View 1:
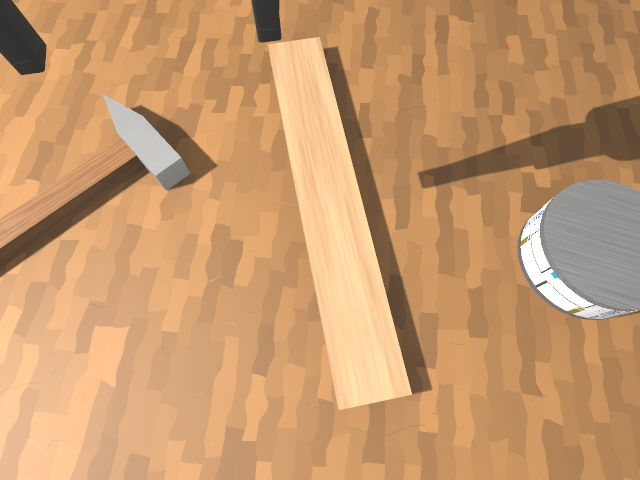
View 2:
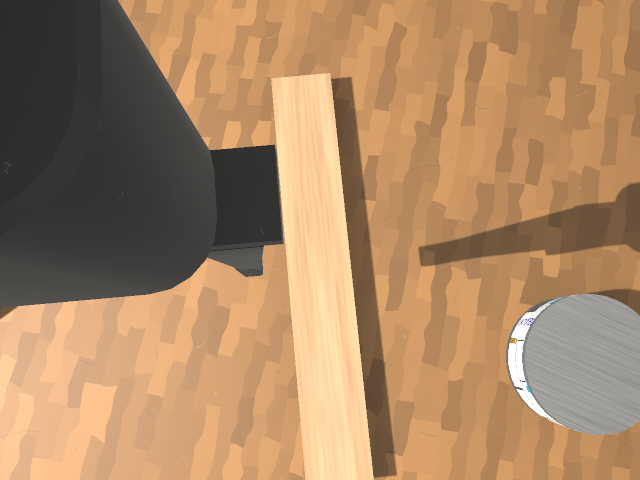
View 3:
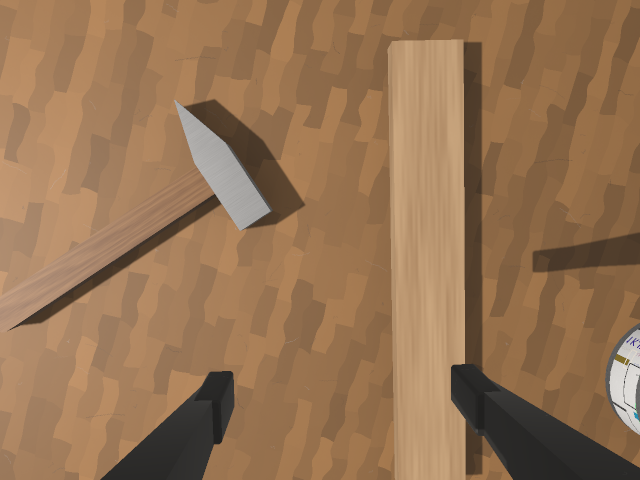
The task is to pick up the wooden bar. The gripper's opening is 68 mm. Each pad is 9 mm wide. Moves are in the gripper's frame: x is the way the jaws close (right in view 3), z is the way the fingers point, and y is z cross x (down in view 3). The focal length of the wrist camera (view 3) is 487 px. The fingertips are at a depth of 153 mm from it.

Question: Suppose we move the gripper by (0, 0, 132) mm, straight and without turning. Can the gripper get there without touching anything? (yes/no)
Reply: yes
